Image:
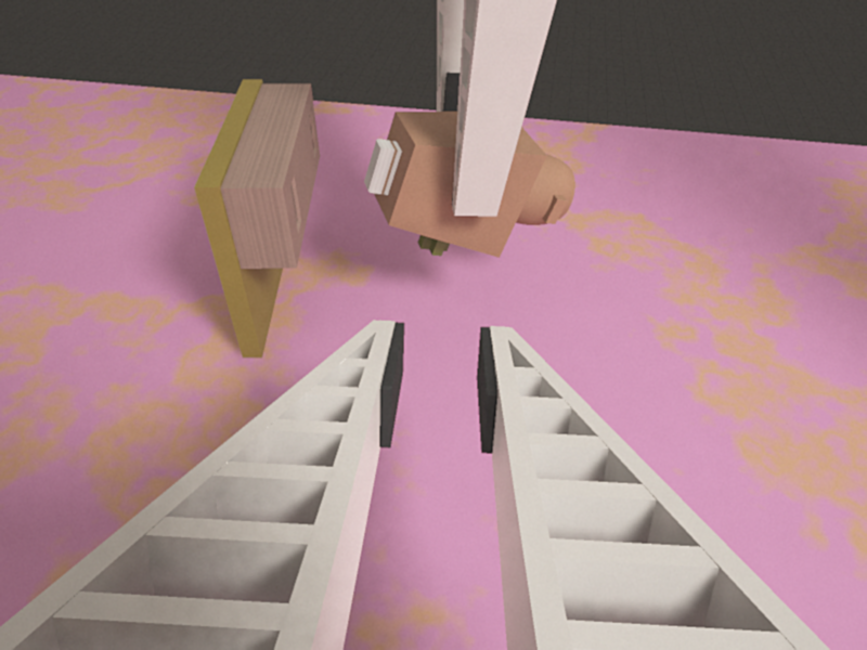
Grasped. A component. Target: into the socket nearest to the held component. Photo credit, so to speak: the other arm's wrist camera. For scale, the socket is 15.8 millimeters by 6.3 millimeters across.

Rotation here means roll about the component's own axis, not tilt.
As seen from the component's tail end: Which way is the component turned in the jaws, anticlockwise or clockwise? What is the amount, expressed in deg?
anticlockwise, 6°
